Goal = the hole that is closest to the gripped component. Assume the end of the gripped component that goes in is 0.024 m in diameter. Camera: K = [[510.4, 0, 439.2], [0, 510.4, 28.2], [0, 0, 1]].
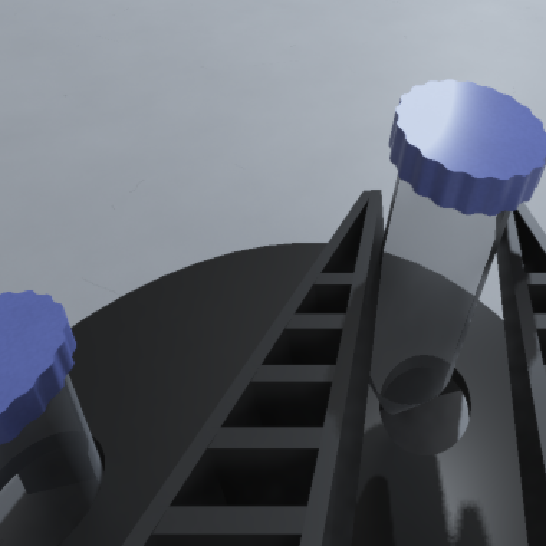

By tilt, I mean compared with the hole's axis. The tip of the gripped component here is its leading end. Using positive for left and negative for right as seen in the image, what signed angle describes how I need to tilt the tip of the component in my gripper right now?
-7°
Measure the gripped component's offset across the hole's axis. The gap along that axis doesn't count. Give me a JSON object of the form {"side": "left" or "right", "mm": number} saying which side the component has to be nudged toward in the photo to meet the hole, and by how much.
{"side": "right", "mm": 9}
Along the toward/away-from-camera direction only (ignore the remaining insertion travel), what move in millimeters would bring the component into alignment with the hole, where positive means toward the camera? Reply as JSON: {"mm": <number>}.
{"mm": -7}
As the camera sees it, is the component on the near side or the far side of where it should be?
the near side
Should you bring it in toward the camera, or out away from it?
Out away from it
